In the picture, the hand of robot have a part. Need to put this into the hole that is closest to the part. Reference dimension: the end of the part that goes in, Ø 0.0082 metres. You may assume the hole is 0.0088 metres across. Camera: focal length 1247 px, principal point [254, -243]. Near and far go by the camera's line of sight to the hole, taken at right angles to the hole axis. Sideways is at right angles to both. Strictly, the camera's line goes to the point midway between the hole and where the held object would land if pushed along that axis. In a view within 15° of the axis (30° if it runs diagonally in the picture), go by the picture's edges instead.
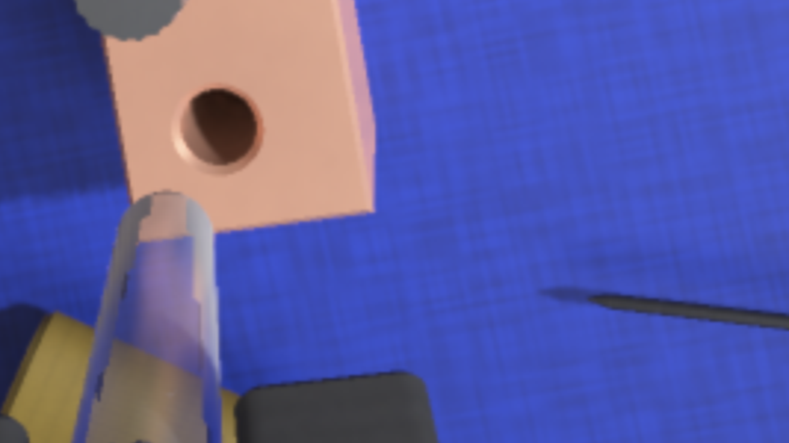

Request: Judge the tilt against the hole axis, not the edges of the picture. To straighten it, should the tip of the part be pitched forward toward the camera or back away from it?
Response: The tip should be pitched forward toward the camera.

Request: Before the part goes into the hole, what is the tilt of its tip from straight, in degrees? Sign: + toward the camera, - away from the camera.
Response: -7.9°

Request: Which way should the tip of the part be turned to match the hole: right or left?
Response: Right

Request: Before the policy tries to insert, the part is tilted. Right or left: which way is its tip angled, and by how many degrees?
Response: Left, 5.7 degrees

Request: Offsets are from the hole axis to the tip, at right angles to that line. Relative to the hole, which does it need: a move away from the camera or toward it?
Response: away
